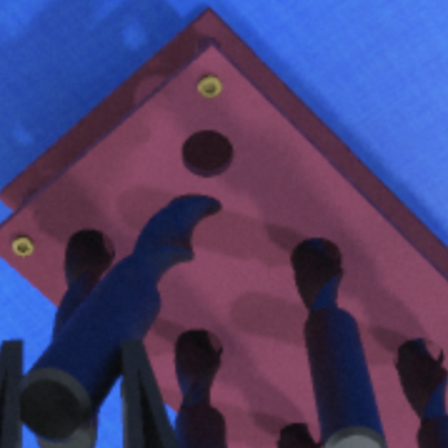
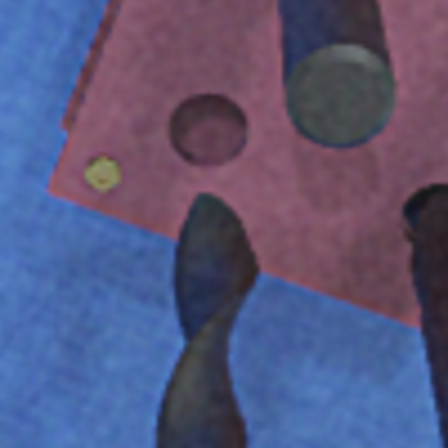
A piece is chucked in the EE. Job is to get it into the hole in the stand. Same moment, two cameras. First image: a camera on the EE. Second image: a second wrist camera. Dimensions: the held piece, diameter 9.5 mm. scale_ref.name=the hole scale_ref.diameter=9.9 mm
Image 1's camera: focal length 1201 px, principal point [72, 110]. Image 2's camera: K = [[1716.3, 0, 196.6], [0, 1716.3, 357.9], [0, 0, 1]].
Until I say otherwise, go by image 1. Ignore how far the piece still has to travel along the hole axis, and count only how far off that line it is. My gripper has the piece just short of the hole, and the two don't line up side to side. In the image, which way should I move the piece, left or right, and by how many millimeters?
Right, 3 mm
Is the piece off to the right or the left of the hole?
It's off to the left.
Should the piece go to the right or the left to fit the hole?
It should go to the right.
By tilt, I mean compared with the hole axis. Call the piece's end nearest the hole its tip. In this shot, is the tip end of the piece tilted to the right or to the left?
It's tilted to the right.
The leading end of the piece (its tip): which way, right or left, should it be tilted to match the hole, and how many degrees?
Left, 13°
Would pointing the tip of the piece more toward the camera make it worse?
No
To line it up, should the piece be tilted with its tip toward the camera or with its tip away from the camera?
Tilt it 10° with its tip toward the camera.
